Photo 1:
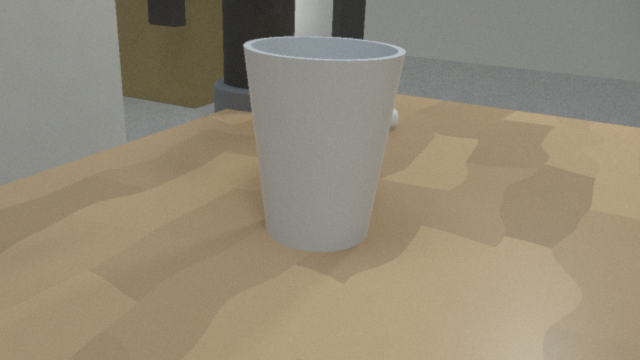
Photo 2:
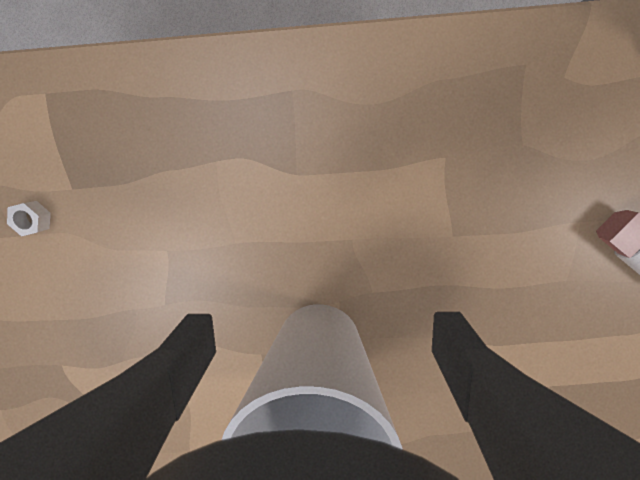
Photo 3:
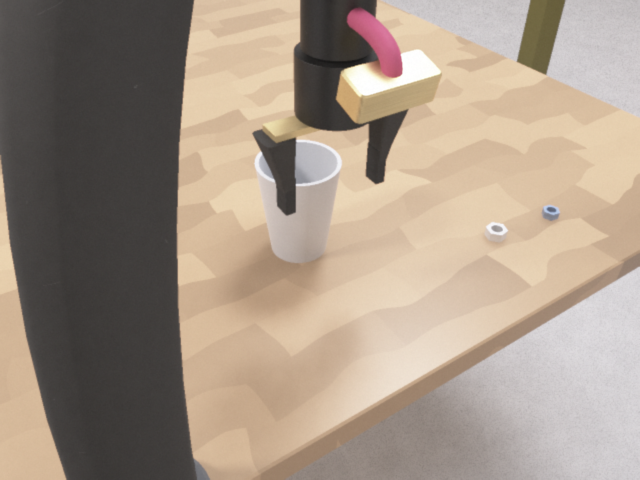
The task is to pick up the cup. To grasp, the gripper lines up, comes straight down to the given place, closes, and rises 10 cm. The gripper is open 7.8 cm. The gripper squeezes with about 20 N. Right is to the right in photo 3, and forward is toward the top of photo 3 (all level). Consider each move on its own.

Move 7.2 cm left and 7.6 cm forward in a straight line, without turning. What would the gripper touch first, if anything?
Nothing

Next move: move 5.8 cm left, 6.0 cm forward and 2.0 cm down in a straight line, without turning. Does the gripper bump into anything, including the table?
Yes.

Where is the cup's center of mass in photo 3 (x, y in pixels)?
(298, 207)
